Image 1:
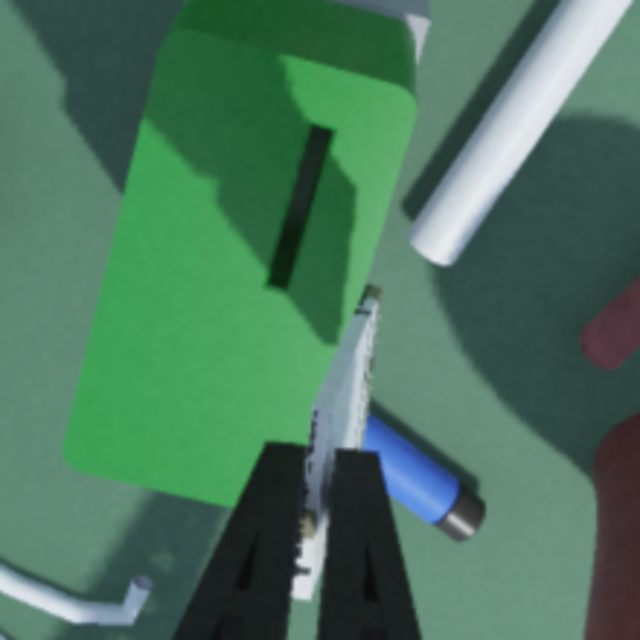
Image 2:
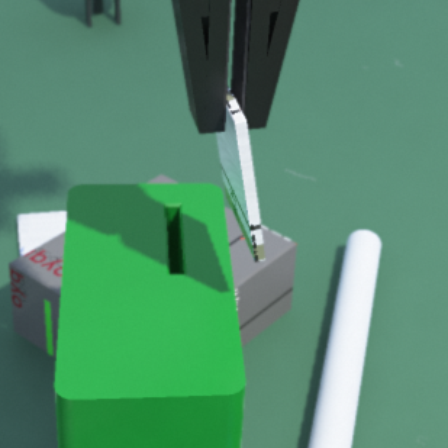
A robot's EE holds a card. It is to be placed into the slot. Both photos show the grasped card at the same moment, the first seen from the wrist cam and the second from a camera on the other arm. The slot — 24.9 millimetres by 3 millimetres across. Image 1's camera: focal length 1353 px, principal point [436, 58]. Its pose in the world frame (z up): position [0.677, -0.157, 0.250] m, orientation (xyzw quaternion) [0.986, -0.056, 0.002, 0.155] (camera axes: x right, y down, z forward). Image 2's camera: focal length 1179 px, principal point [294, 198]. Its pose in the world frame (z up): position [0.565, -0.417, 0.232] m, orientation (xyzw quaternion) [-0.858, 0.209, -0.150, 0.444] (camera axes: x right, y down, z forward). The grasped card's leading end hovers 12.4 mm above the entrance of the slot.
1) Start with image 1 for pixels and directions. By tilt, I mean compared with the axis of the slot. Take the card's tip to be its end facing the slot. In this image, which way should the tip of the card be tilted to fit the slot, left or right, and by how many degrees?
Left, 9 degrees
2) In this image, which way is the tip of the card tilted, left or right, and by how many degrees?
Right, 9 degrees
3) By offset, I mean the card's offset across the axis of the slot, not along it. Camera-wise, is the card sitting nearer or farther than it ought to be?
farther
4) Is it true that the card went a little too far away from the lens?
Yes
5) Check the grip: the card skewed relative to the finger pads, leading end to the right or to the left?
Right
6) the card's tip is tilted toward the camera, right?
no
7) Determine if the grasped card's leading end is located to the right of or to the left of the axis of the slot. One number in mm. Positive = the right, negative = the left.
11
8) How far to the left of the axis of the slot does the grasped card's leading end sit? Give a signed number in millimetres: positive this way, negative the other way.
-11
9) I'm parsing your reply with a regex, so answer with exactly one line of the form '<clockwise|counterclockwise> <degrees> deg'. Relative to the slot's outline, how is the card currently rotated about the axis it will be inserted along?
counterclockwise 10 deg
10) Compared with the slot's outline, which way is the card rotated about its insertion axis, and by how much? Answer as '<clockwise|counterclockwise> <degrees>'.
counterclockwise 10
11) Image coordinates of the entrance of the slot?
[299, 210]
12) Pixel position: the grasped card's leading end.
[365, 367]
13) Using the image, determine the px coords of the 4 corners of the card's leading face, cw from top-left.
[367, 282], [382, 285], [363, 448], [348, 445]
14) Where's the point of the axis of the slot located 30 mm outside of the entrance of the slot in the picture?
[279, 317]
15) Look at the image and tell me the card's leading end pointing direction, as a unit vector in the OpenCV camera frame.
[0.14, -0.26, 0.96]
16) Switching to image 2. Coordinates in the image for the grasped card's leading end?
[245, 227]
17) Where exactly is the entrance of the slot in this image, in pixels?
[174, 237]
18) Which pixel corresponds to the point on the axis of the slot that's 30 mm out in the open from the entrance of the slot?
[176, 117]
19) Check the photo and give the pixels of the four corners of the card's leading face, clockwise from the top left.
[226, 197], [235, 194], [265, 260], [255, 263]
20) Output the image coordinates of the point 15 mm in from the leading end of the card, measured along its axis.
[235, 166]
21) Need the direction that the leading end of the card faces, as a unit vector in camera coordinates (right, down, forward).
[0.09, 0.81, 0.57]
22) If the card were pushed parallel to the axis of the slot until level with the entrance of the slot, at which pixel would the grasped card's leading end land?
[242, 276]
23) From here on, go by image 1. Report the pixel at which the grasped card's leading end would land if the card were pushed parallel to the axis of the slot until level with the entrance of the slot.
[367, 320]
